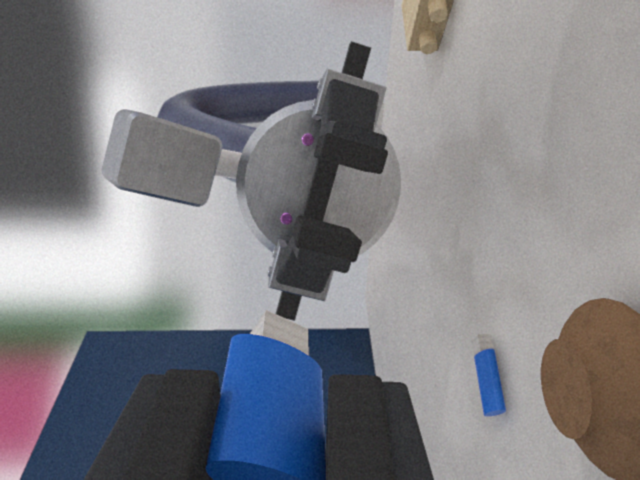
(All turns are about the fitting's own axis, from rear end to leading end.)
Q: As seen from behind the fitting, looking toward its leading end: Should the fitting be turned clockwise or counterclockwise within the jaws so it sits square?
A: counterclockwise
